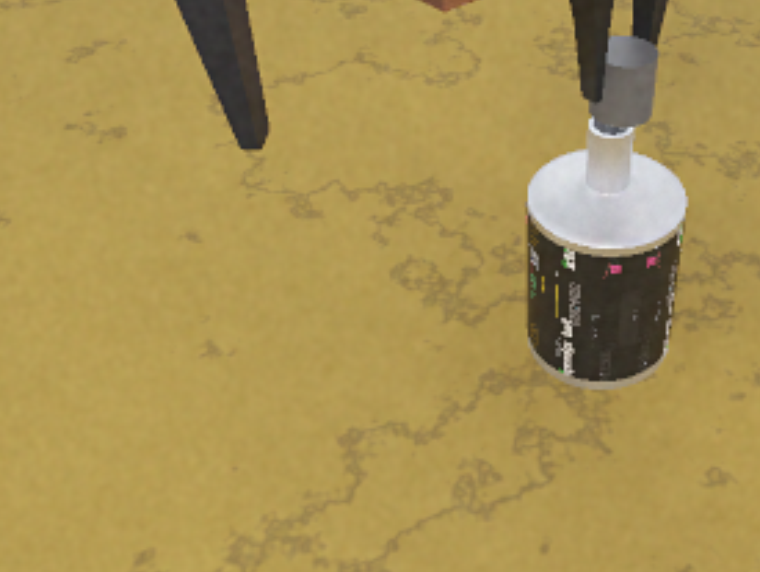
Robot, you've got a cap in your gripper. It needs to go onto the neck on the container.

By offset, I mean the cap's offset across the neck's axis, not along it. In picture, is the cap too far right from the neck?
Yes

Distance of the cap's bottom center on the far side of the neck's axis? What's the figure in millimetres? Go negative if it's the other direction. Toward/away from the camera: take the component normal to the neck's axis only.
-6

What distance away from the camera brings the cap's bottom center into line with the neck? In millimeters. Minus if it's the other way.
6

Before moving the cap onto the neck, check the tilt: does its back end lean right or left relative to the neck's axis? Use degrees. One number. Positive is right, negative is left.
0.8

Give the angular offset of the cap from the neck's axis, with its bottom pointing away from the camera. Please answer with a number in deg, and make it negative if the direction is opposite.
-2.2

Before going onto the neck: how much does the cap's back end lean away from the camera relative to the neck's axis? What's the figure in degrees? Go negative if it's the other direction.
2.2

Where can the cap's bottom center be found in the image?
(620, 111)

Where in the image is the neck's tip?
(611, 123)

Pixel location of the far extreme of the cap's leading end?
(621, 95)

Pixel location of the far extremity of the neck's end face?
(612, 111)

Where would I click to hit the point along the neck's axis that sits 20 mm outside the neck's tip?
(615, 62)

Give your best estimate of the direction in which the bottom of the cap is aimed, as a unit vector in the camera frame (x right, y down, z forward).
[-0.03, 0.80, 0.59]

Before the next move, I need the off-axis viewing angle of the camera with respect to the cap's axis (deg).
58.8 degrees

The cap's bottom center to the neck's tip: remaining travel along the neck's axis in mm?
8 mm

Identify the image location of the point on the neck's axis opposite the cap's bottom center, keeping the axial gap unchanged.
(613, 98)

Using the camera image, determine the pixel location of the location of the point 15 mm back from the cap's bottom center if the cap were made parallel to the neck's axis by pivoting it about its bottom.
(623, 63)

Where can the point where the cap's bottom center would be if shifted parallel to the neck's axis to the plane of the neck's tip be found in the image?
(618, 136)
